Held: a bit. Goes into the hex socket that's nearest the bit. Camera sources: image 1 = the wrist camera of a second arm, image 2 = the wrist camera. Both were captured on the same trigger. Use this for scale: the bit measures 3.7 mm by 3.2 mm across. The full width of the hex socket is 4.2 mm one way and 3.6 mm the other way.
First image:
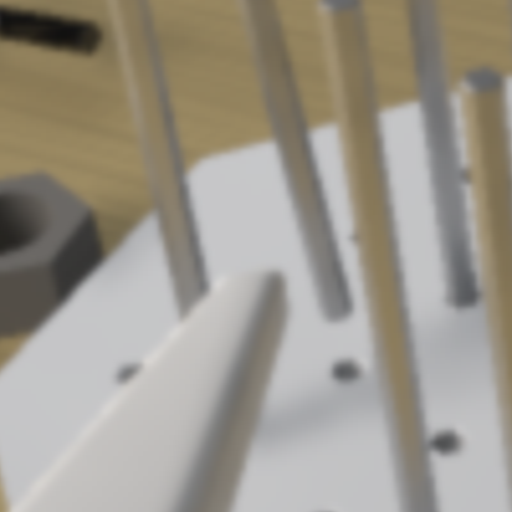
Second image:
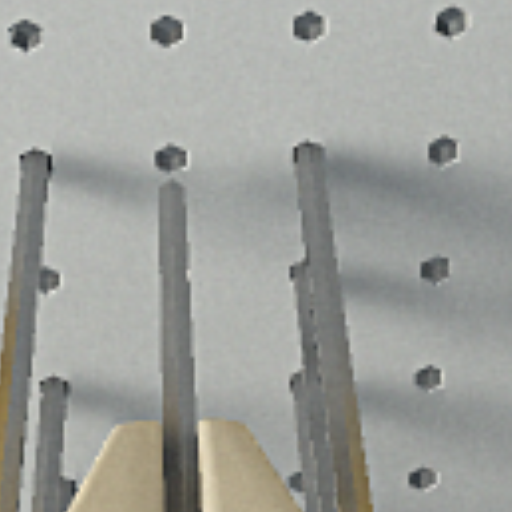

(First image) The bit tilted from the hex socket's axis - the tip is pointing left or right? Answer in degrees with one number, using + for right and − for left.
4
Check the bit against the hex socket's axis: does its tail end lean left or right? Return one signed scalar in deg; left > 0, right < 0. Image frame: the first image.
4
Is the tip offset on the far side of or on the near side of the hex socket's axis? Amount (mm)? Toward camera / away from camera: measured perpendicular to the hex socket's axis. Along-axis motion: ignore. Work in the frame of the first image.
0.0 mm
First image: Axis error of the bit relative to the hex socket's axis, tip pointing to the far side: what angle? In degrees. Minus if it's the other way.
-8
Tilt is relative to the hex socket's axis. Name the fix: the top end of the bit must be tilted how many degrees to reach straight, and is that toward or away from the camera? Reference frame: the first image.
8 degrees toward the camera
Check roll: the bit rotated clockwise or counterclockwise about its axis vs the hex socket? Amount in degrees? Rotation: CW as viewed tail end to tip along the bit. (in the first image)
Can't tell exactly from this view: somewhere between 11 degrees clockwise and 24 degrees counterclockwise. A closer look or another angle would help.
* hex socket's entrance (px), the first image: (348, 369)
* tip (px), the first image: (338, 315)
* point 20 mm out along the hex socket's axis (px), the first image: (324, 230)
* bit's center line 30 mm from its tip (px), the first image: (277, 79)
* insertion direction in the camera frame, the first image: [0.05, 0.81, 0.59]
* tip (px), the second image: (171, 192)
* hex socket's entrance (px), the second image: (171, 160)
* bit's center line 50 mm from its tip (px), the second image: (178, 385)
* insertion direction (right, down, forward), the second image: [0.01, -0.58, 0.82]
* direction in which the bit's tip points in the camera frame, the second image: [0.00, -0.45, 0.89]
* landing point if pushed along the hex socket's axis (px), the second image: (171, 159)
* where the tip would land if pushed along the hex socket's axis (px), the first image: (347, 369)
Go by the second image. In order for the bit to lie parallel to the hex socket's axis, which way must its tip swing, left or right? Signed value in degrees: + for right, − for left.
0
